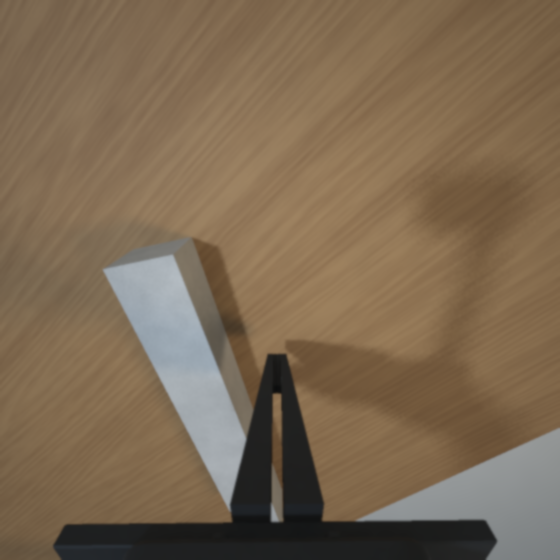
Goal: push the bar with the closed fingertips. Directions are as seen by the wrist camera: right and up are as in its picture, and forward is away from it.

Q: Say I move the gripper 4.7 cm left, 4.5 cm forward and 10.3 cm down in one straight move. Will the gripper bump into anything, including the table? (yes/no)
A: yes

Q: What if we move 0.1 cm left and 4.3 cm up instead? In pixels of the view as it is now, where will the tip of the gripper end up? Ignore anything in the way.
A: [274, 288]

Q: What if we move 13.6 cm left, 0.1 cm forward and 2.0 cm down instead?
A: [62, 389]

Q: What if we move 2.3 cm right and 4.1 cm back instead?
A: [323, 382]

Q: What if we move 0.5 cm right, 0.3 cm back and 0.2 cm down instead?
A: [285, 361]

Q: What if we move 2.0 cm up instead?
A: [277, 325]

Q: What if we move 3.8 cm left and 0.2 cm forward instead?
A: [216, 356]
